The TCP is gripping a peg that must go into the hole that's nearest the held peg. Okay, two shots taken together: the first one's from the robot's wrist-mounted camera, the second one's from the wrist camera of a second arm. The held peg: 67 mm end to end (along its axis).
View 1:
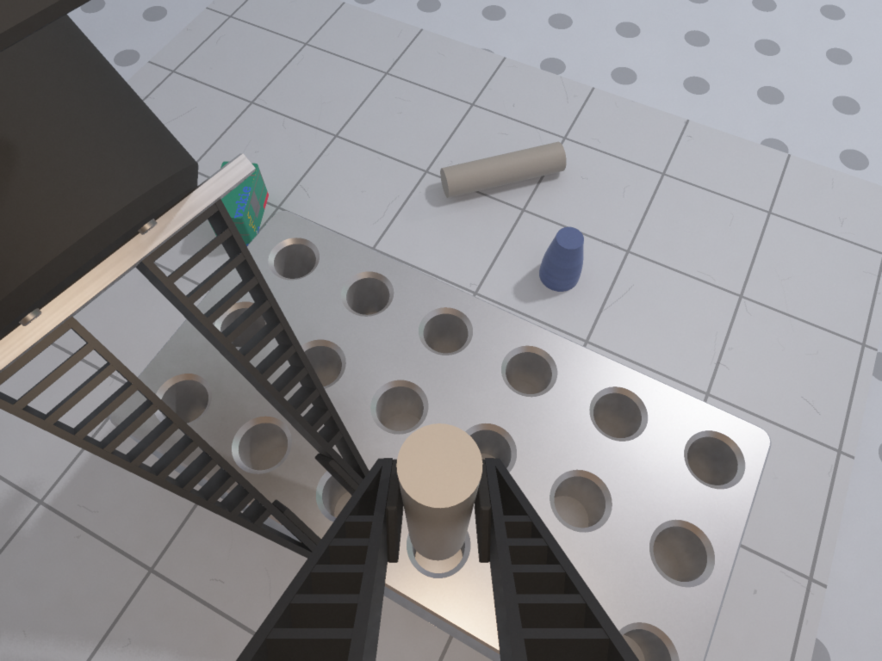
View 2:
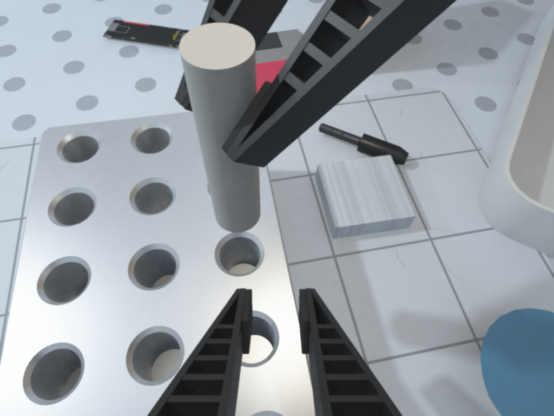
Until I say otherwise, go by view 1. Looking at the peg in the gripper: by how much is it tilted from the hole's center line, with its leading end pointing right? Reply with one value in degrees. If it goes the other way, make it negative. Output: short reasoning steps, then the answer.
Leading end at (437, 530)
50 mm back along its center line: (439, 486)
If it were straight, that would be at (436, 484)
The difference has a component of 2.4 px right
At about 4.7 px/mm, that's 2.4 / 4.7 = 0.5 mm
Its upper end leans asin(0.5 / 50) = 1° that way, so its leading end points left
So: -1
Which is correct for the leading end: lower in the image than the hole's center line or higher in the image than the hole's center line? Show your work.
Leading end at (437, 530), hole at (438, 544)
Gap along the axis ≈ 31.2 mm
Pushed straight in, it lands at (438, 548)
Its miss has a component of 4.7 px toward the bottom of the picture
Scale that way ≈ 3.19 px/mm
Offset = 4.7 / 3.19 = 1.5 mm
So: Lower
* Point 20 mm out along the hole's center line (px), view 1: (438, 532)
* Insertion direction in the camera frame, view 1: [0.00, 0.47, 0.88]
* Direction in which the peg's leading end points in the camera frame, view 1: [-0.01, 0.46, 0.89]
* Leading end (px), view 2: (237, 212)
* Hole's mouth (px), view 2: (239, 253)
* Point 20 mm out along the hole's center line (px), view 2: (236, 230)
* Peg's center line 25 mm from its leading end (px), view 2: (232, 168)
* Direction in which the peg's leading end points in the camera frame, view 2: [-0.02, 0.54, 0.84]
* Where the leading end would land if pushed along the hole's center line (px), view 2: (242, 251)
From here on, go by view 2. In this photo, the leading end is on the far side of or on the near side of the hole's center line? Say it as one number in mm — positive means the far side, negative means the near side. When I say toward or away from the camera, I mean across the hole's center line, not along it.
0.6
